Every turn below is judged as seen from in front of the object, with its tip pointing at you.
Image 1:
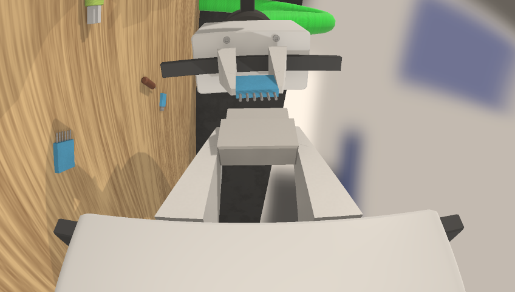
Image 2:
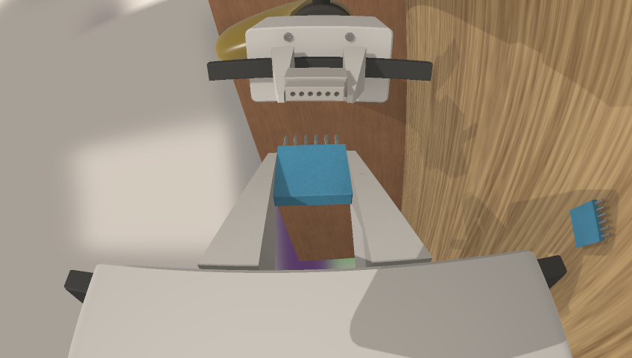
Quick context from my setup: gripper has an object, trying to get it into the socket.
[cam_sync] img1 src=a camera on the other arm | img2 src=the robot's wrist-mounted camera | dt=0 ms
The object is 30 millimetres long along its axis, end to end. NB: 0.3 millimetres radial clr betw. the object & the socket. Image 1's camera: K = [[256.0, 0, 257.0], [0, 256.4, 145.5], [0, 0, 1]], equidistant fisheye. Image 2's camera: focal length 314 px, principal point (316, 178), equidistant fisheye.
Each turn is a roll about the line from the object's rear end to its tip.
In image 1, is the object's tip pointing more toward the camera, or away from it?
toward
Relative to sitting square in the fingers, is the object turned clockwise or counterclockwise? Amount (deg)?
0°
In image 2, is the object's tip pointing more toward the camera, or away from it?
away
